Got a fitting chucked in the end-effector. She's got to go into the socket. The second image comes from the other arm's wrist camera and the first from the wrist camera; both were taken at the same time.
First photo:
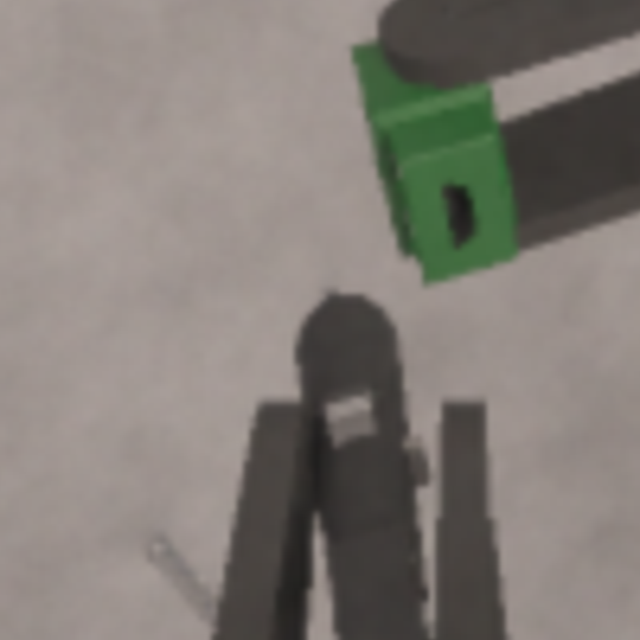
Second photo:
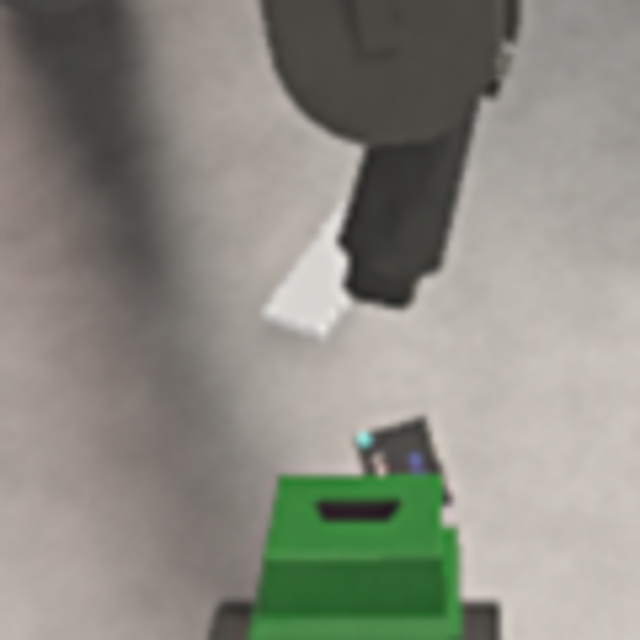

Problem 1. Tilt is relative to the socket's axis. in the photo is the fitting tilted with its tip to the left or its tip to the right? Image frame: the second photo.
left
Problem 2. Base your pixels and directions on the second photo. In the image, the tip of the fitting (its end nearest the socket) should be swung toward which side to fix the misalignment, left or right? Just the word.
right
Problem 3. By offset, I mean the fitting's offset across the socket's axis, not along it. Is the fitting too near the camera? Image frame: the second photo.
No
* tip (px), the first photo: [344, 324]
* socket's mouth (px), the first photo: [460, 213]
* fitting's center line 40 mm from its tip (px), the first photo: [379, 592]
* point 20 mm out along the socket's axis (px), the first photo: [507, 343]
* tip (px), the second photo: [376, 300]
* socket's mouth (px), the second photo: [357, 511]
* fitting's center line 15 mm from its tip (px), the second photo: [414, 162]
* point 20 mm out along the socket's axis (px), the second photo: [350, 317]
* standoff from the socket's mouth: 13 mm
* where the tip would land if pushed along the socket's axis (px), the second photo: [379, 410]
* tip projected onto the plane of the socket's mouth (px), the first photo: [326, 241]
